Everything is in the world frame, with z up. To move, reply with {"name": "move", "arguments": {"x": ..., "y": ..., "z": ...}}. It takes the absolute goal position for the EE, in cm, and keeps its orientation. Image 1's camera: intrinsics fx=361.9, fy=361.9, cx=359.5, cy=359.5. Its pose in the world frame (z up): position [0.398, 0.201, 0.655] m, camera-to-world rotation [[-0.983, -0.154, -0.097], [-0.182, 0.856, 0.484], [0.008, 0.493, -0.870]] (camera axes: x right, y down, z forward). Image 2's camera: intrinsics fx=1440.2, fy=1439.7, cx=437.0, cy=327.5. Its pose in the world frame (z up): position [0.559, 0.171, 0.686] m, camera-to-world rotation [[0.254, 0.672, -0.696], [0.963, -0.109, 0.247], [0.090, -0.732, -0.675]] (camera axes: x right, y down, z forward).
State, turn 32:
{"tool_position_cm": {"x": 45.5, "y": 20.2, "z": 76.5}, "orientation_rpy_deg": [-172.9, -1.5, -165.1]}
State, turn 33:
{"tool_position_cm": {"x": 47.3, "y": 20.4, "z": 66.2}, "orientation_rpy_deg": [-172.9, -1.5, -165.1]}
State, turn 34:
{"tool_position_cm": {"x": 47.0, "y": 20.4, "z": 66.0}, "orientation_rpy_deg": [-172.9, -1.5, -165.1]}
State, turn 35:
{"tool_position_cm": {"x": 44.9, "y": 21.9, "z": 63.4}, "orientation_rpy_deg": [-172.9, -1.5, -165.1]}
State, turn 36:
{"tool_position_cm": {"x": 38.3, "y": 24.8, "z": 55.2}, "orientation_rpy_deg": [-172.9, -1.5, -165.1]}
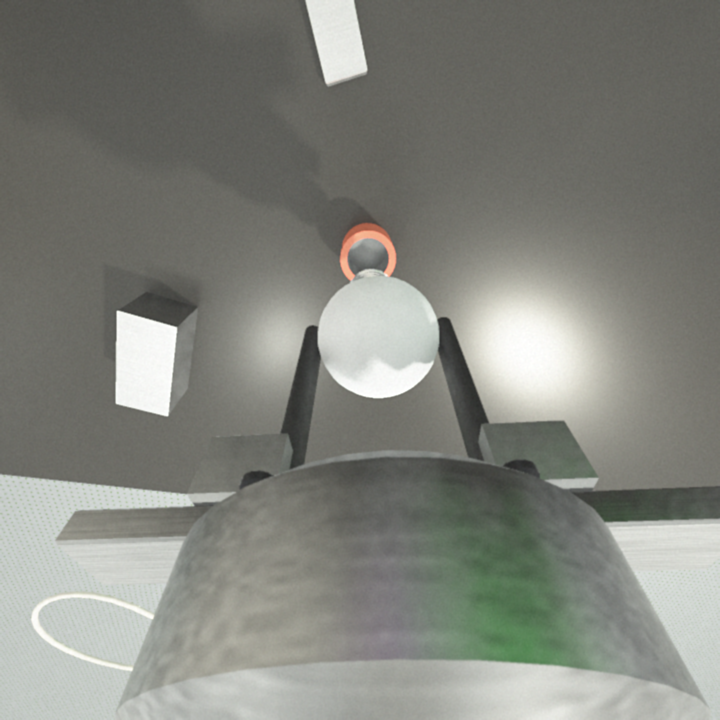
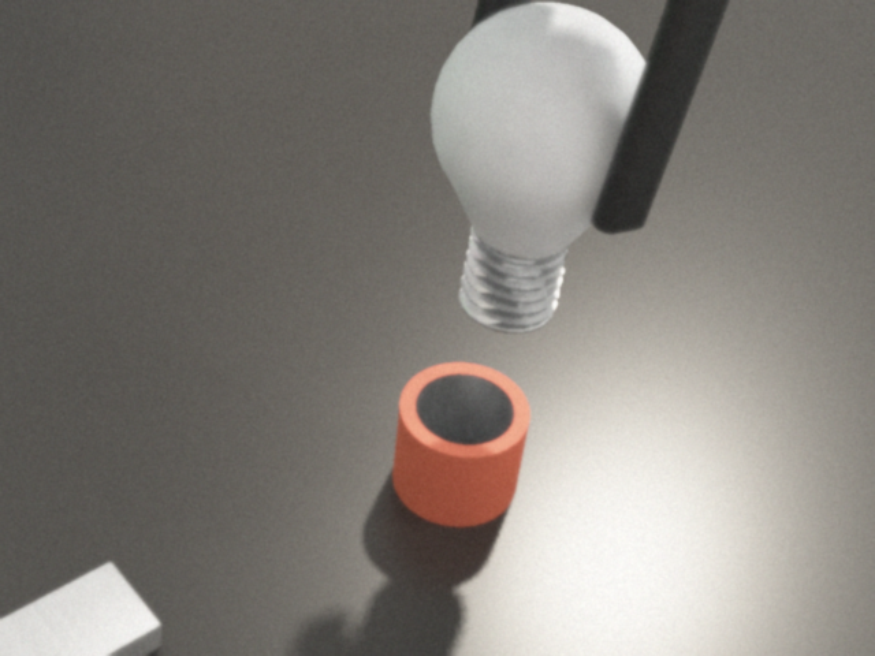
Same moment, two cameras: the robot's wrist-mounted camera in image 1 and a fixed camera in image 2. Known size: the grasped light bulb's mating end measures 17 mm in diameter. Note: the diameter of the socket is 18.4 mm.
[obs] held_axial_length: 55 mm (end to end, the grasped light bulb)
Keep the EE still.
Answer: {"name": "move", "arguments": {"x": 38.3, "y": 24.8, "z": 55.2}}
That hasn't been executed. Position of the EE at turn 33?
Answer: {"x": 47.3, "y": 20.4, "z": 66.2}
